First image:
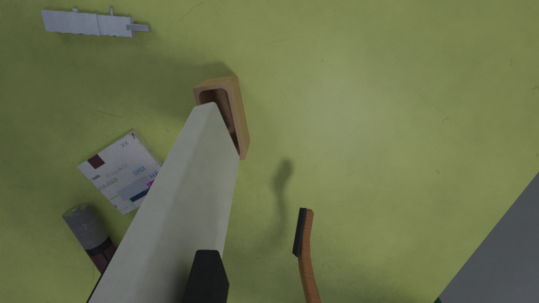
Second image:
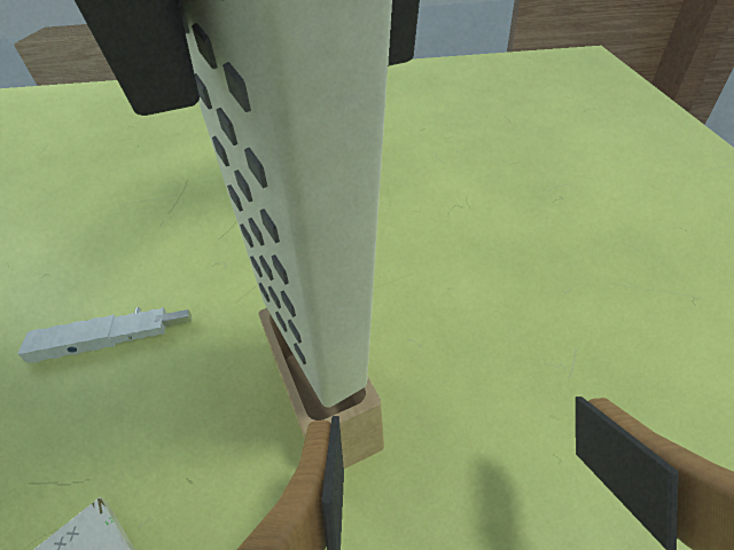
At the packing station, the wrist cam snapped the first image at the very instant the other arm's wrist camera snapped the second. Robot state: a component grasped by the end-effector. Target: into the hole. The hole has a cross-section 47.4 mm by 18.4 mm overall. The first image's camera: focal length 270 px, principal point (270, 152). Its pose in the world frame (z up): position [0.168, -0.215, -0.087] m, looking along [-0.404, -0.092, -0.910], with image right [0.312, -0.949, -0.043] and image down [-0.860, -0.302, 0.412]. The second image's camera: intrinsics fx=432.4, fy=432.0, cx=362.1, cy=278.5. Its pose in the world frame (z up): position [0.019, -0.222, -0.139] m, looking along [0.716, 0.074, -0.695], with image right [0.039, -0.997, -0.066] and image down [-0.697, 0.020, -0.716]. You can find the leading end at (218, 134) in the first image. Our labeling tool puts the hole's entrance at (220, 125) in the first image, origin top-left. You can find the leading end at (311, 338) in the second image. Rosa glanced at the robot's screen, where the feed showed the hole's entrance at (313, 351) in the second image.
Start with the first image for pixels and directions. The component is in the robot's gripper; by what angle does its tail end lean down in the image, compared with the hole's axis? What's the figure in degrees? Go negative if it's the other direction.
12

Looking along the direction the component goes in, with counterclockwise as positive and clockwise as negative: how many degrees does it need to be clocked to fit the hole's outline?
-7°

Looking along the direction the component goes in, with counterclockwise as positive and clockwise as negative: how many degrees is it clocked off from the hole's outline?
7°

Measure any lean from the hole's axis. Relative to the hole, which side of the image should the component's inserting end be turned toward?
Right

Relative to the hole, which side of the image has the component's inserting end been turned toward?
Left

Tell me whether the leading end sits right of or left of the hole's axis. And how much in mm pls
Right, 0.5 mm

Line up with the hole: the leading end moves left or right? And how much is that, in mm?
Left, 0.5 mm

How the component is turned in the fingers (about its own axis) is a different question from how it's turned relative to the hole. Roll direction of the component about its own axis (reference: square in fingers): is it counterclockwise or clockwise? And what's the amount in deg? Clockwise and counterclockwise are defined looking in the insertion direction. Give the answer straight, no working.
Counterclockwise, 13°

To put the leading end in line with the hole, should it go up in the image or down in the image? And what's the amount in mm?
Up, 2.4 mm

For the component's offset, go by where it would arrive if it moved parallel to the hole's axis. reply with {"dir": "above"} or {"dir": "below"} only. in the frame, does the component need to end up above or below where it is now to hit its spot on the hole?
{"dir": "above"}
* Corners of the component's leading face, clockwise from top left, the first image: (193, 107), (214, 102), (239, 158), (221, 162)
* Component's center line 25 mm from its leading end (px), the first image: (210, 159)
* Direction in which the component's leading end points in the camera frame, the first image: [0.02, -0.59, 0.81]
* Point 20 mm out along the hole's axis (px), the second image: (303, 310)
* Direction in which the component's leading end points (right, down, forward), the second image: [-0.02, 0.57, 0.82]
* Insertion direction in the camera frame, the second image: [0.07, 0.72, 0.69]
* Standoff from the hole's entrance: 9.8 mm
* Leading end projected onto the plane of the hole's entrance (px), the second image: (316, 357)
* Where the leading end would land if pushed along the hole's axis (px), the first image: (221, 129)
